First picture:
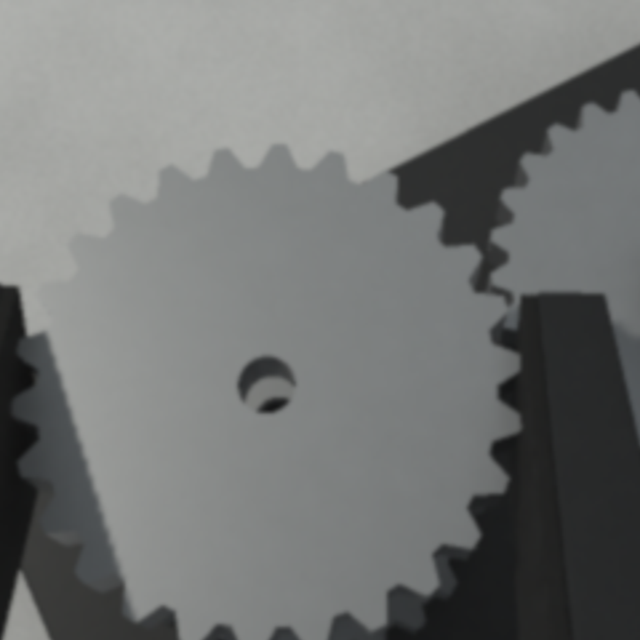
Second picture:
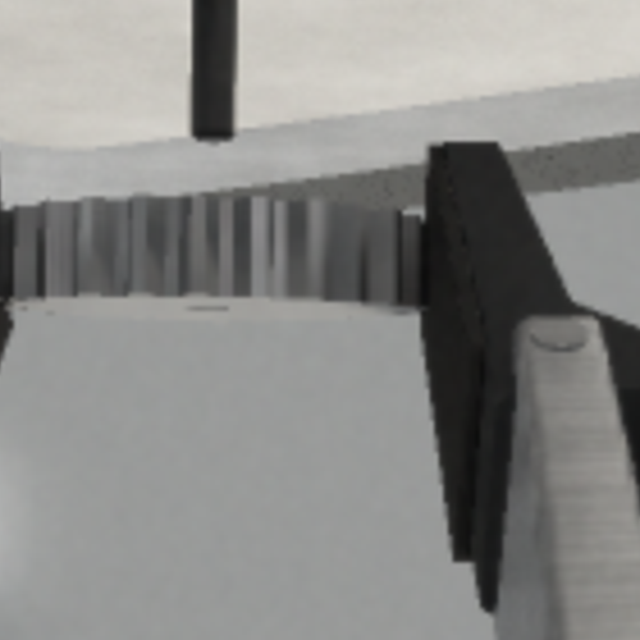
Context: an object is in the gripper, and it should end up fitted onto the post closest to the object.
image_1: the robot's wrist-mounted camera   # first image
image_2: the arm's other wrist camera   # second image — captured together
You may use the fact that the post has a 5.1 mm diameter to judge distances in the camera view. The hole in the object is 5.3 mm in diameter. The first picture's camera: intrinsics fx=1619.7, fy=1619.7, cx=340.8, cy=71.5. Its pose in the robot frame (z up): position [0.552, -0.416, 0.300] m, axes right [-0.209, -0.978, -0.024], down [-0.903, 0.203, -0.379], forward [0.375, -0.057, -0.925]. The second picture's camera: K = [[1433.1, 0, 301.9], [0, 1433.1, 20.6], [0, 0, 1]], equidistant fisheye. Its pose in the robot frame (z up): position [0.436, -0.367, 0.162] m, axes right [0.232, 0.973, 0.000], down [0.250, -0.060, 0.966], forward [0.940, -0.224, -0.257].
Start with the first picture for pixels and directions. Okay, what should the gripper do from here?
It's lined up and straight, so guide it straight on.
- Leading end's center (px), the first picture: (272, 404)
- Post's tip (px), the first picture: (278, 420)
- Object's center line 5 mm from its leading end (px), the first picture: (269, 394)
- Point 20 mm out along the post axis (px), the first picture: (264, 380)
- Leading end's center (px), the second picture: (211, 224)
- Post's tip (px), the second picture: (212, 140)
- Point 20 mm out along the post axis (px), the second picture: (210, 323)
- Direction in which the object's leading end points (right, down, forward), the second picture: [0.00, -0.97, 0.26]
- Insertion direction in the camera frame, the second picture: [0.00, -0.97, 0.26]
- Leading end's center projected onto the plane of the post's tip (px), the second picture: (212, 139)
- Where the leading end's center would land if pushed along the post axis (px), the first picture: (278, 421)
